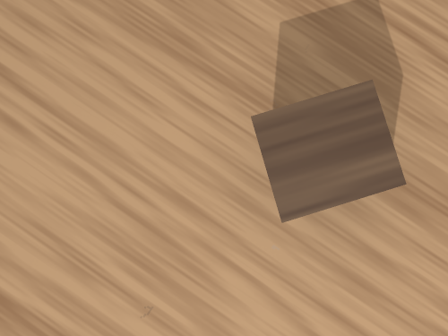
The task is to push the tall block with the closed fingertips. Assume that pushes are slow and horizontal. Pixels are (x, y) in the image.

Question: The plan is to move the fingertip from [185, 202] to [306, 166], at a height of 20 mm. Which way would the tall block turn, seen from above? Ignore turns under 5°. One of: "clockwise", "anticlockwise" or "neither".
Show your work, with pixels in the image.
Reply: In the image, it goes mostly right.
The center of mass is at [328, 157].
The push's line passes through the center of mass.
Pushing right, through the center of mass, slides it with almost no turn.
Answer: neither
